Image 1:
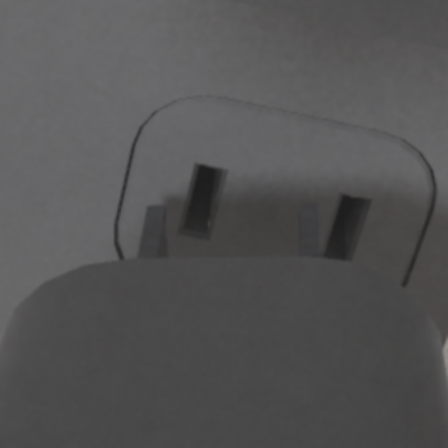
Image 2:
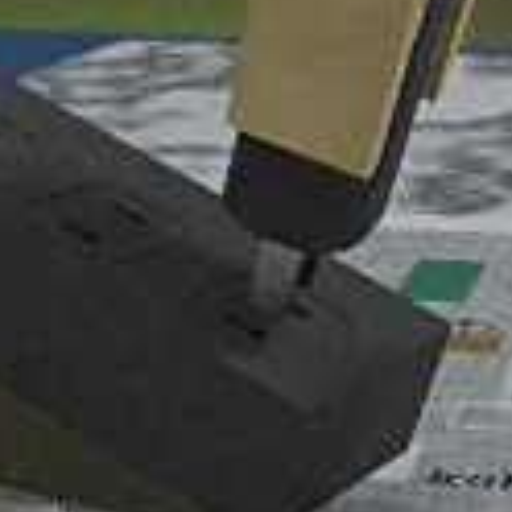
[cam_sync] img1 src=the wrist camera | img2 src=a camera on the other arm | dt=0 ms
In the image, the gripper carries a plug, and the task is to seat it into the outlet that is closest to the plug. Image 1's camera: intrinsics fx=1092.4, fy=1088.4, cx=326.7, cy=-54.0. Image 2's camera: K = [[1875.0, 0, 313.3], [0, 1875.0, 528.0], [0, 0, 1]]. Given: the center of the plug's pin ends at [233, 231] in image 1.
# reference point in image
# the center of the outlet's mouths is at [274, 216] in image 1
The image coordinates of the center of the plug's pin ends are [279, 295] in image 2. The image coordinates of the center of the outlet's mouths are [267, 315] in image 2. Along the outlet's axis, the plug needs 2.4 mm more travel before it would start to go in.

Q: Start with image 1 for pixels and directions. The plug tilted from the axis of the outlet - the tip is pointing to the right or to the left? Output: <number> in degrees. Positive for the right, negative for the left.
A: -1.3
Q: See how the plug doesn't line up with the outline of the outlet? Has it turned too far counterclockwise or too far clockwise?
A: counterclockwise
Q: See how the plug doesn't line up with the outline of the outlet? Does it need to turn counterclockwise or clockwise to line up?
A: clockwise
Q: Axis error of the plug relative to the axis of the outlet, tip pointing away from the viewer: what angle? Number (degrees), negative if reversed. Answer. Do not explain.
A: -1.0
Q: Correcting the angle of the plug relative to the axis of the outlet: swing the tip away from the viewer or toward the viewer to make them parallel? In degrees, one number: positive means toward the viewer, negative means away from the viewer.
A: -1.0
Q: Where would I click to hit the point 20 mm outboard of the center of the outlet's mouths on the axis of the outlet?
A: [264, 392]
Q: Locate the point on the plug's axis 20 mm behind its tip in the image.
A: [220, 420]
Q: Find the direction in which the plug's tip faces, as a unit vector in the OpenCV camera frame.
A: [-0.03, -0.41, 0.91]
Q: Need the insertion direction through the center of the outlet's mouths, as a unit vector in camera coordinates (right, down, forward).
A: [-0.01, -0.39, 0.92]
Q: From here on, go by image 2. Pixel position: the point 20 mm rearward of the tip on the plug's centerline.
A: [310, 183]
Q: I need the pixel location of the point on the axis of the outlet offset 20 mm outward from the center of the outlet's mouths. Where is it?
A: [301, 203]
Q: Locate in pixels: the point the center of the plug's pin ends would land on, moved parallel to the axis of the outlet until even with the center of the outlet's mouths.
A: [275, 308]
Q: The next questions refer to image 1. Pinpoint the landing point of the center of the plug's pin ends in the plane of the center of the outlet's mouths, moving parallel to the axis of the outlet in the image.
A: [235, 214]
